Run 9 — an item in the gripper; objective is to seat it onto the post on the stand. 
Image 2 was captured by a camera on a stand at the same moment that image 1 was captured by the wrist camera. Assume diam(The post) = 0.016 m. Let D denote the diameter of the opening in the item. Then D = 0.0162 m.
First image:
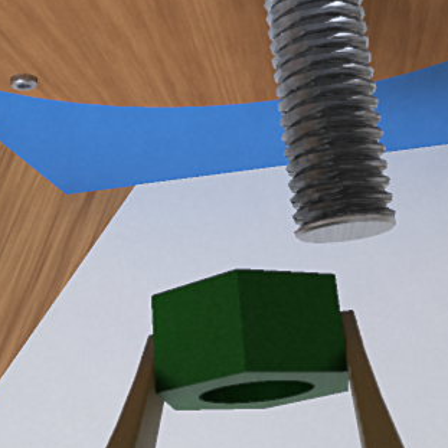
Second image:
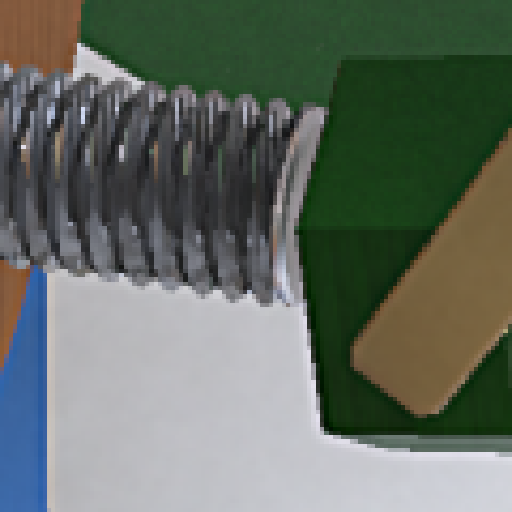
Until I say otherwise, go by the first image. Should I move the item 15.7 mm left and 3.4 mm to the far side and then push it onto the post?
Not yet. That move goes the wrong way. Tilt the item's rear end 8.8° to the far side, pivoting on its leading end. Move the item 15.7 mm right and 3.4 mm to the far side. Then guide it straight on.

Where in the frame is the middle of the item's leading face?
(248, 298)

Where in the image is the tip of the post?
(346, 232)

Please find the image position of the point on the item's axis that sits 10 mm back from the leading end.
(254, 366)

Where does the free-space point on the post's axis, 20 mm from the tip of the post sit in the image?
(365, 367)

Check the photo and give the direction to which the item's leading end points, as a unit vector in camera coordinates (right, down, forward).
[-0.09, -0.91, 0.41]

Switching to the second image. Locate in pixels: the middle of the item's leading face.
(363, 258)

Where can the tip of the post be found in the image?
(315, 208)

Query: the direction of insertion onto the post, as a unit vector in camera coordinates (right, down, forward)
[-0.96, -0.13, 0.25]

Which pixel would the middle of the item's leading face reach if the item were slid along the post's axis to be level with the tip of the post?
(249, 241)

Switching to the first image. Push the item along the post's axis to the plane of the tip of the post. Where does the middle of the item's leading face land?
(241, 241)

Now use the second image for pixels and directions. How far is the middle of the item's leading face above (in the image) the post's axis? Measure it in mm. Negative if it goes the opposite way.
-3.1

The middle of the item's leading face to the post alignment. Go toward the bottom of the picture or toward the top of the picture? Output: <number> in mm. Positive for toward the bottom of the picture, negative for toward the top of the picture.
-3.1
